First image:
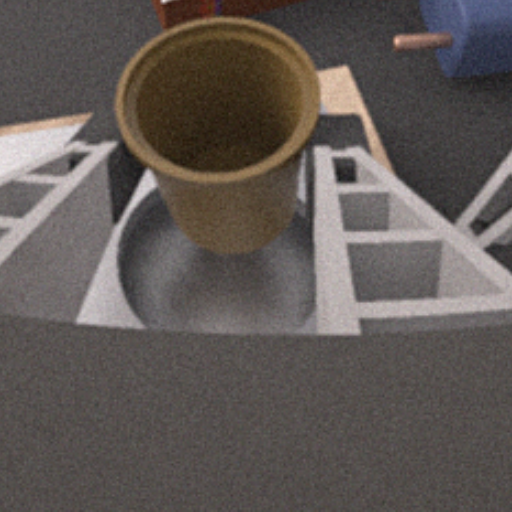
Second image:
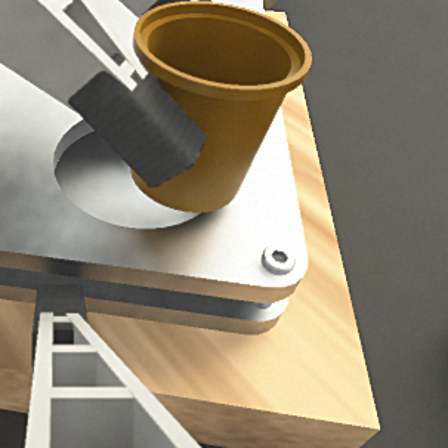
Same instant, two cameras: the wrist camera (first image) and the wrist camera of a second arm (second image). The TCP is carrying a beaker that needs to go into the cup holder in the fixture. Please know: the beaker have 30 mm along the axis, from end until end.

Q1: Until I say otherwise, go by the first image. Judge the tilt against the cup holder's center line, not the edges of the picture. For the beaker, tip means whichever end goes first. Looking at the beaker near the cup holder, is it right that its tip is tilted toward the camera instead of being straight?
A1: Yes
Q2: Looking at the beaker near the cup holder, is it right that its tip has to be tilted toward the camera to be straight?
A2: No
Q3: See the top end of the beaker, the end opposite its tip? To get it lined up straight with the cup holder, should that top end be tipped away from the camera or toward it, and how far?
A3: Toward the camera, 2 degrees.
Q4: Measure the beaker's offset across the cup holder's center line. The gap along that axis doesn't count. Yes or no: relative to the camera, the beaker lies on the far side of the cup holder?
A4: Yes
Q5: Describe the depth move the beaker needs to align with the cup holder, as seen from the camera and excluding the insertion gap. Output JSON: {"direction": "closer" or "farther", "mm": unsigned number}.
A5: {"direction": "closer", "mm": 10.3}
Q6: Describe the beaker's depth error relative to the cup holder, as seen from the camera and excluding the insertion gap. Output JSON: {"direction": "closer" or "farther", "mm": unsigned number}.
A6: {"direction": "farther", "mm": 10.3}
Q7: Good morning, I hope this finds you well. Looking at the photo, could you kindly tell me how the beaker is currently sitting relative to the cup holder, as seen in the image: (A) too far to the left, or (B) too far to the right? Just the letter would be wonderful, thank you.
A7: B
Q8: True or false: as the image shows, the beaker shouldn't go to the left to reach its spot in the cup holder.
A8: False
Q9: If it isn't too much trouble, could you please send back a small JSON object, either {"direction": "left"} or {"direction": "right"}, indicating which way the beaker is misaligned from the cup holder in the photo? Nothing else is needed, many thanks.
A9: {"direction": "right"}
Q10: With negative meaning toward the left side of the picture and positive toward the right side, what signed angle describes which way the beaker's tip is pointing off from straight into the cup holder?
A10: +5°
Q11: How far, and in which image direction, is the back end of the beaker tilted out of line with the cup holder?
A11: 5° to the left
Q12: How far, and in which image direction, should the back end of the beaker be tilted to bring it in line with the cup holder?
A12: 5° to the right
